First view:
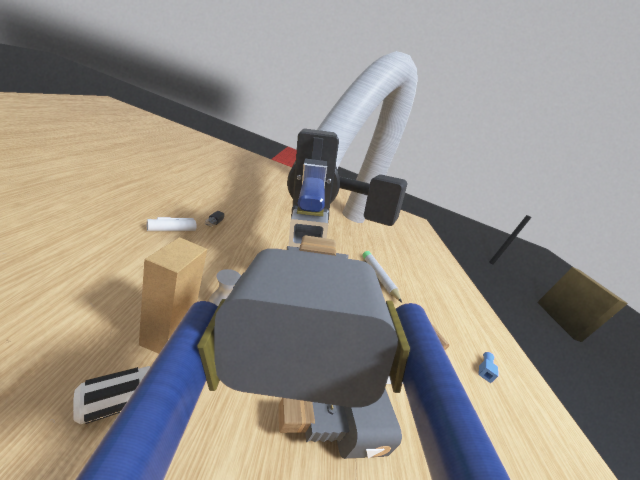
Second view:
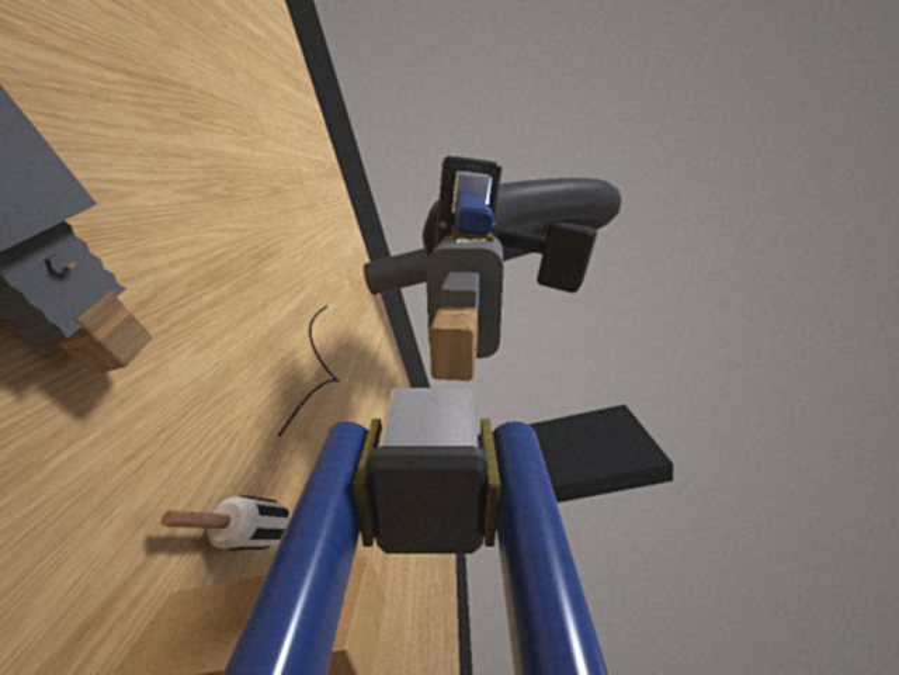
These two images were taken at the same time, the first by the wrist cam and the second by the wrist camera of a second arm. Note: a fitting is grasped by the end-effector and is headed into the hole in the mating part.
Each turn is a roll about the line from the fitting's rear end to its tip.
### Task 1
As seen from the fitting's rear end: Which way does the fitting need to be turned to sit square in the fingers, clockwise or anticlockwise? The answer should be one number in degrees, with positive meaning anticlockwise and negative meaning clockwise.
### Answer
7
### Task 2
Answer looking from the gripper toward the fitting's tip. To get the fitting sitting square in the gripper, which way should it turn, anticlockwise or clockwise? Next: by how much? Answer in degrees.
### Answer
anticlockwise, 7°
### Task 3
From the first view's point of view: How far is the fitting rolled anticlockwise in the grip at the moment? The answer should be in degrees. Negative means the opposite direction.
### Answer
-7
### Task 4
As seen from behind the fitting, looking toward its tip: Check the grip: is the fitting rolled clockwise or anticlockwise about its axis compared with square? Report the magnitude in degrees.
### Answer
clockwise, 7°
